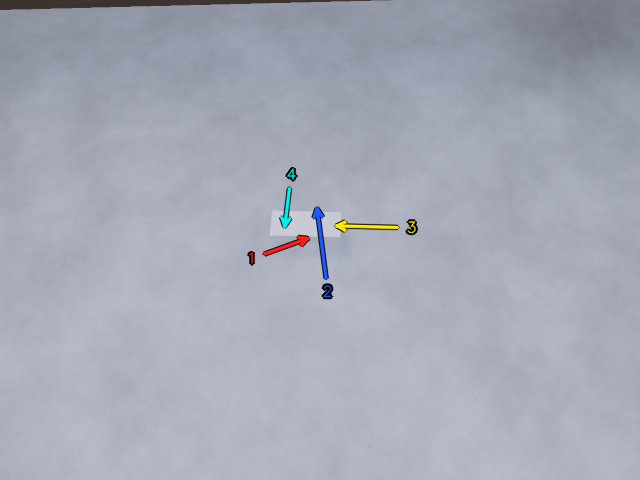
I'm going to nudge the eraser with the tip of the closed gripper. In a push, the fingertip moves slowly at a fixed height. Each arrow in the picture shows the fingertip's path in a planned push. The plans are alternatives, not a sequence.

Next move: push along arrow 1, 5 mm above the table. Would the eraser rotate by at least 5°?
No

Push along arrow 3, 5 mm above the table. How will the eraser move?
It slides along with almost no turn.
